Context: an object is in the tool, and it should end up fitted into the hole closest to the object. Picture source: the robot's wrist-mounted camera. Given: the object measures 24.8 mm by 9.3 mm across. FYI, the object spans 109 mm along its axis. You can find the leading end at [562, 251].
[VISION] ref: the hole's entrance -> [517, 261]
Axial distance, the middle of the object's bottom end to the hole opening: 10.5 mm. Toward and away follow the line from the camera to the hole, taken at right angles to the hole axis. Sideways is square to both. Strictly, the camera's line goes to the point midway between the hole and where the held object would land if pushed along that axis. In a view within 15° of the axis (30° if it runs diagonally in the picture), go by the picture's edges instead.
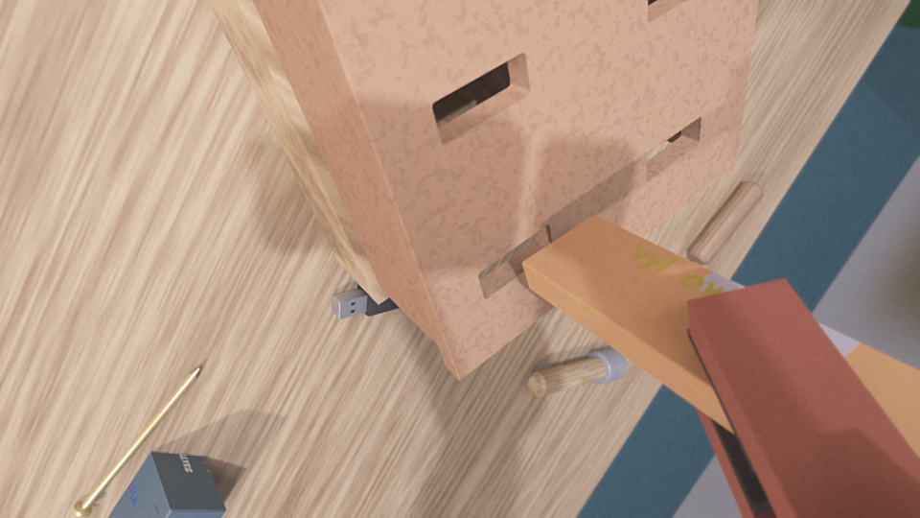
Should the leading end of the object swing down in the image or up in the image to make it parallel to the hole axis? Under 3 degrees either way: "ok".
ok
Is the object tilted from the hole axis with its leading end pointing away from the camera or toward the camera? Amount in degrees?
Away, 8.6 degrees
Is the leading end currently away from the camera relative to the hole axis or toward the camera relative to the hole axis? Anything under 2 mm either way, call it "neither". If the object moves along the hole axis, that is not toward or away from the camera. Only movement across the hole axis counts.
neither
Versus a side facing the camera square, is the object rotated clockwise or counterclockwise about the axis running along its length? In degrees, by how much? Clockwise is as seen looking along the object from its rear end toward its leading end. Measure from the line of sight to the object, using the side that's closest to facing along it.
Clockwise, 34.9 degrees
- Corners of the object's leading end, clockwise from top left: [521, 262], [595, 214], [600, 241], [529, 289]
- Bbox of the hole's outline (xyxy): [477, 223, 553, 300]
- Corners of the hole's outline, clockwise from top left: [477, 274], [549, 223], [553, 250], [484, 300]
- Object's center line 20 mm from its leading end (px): [617, 283]
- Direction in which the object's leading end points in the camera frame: [-0.51, -0.38, 0.77]
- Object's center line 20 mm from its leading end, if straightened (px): [621, 289]
